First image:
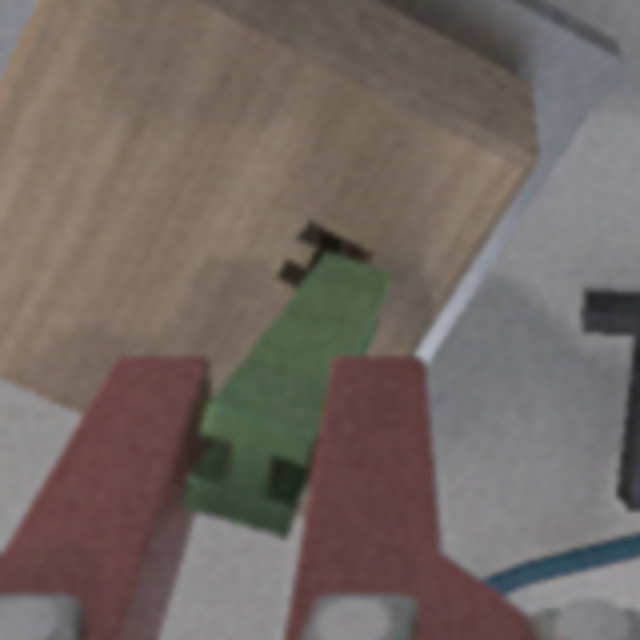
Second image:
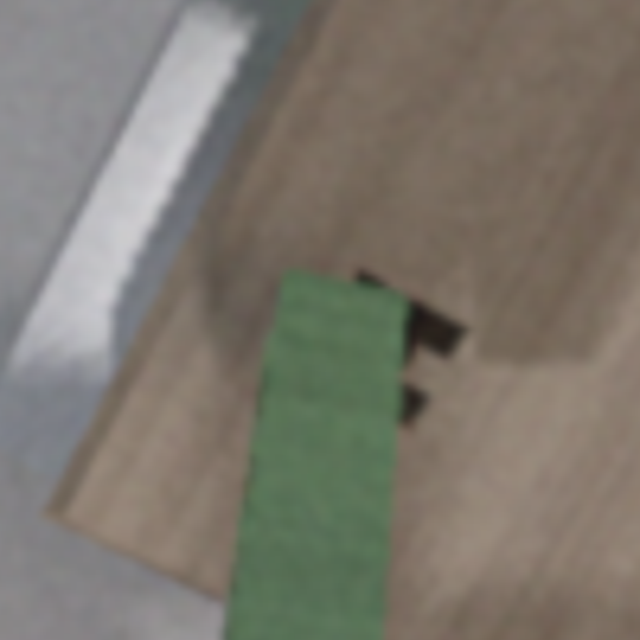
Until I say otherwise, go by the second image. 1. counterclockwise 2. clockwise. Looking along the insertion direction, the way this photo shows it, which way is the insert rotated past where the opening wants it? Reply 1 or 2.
1

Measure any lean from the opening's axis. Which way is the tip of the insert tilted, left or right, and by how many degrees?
Left, 7 degrees

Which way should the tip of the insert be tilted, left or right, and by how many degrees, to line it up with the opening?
Right, 7 degrees

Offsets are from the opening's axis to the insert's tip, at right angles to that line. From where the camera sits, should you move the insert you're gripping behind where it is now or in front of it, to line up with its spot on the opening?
Behind

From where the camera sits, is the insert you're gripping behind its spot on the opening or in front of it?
In front

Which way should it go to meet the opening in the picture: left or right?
Right

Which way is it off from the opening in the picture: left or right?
Left

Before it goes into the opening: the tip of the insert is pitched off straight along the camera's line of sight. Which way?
Toward the lens

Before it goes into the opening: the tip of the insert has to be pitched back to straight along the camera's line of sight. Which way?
Away from the lens

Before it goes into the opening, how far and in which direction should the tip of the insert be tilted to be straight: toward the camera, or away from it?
17° away from the camera

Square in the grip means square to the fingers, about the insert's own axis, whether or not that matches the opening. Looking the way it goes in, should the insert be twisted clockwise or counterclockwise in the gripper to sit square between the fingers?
It should be twisted counterclockwise in the gripper.

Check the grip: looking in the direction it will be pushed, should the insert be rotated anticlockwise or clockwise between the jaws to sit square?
It should be rotated anticlockwise between the jaws.

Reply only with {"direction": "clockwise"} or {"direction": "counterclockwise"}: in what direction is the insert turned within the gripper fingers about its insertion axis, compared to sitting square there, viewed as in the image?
{"direction": "clockwise"}
